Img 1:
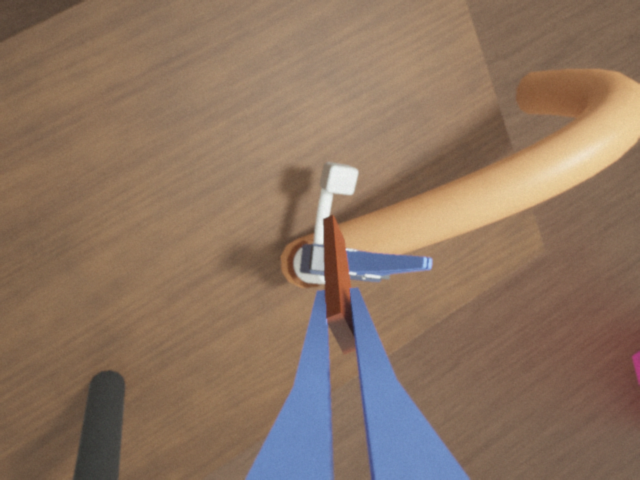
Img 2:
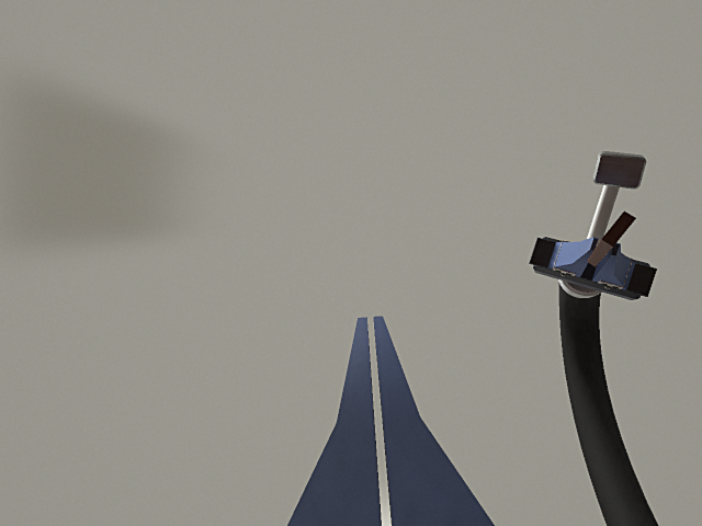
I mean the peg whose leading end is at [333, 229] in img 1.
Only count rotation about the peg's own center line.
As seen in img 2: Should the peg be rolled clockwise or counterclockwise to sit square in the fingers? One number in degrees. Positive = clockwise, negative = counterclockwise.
-19
